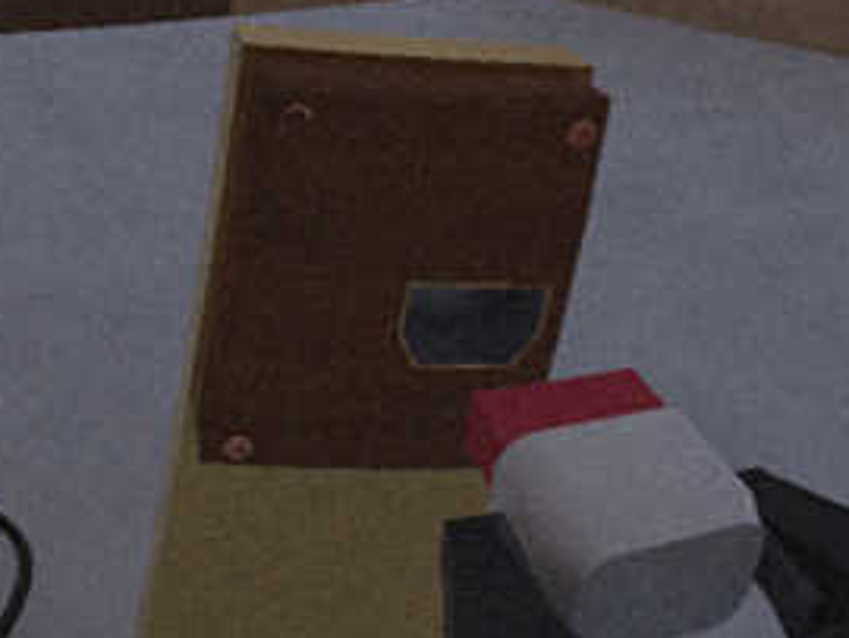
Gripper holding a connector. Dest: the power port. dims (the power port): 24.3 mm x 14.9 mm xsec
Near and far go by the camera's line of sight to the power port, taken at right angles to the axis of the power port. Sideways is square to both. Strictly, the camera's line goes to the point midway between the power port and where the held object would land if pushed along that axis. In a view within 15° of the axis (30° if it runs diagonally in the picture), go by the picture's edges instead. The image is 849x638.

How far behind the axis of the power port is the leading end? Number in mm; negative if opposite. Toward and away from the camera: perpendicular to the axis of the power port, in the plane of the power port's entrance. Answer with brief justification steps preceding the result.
Leading end at [546, 422], power port at [472, 326]
Gap along the axis ≈ 38.7 mm
Pushed straight in, it lands at [472, 305]
Its miss has a component of 17.2 px toward the viewer
Scale that way ≈ 4.88 px/mm
Offset = 17.2 / 4.88 = 3.5 mm
Answer: -3.5

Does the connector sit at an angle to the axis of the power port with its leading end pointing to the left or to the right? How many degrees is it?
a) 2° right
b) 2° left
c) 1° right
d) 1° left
b

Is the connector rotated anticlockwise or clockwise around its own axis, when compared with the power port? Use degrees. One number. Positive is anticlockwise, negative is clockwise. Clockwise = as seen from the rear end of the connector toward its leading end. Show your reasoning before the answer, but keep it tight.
Across its leading end, its midline runs from [465, 435] to [623, 408]
Matched to the power port, that would run from [466, 427] to [621, 416]
So it's rolled about 7° anticlockwise
Answer: +7

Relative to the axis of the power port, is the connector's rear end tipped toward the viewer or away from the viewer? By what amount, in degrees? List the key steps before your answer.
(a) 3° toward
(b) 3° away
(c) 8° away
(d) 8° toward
Leading end at [546, 422]
30 mm back along its center line: [635, 548]
If it were straight, that would be at [623, 544]
The difference has a component of 10.1 px away from the viewer
At about 5.48 px/mm, that's 10.1 / 5.48 = 1.8 mm
Its rear end leans asin(1.8 / 30) = 3° that way, so its leading end points toward the viewer
Answer: b

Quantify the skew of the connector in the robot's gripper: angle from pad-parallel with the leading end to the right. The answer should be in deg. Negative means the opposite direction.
-3

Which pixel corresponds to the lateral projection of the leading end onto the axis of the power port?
[544, 445]
